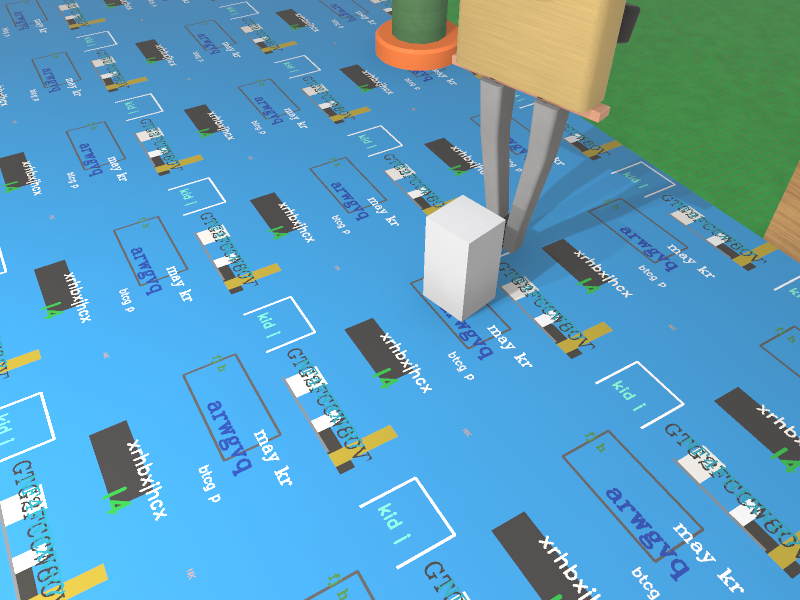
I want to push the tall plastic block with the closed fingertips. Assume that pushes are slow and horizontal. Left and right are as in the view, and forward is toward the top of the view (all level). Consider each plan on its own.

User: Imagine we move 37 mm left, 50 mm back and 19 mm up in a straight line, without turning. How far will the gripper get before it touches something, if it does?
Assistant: About 35 mm

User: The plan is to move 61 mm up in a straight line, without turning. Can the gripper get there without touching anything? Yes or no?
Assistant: Yes
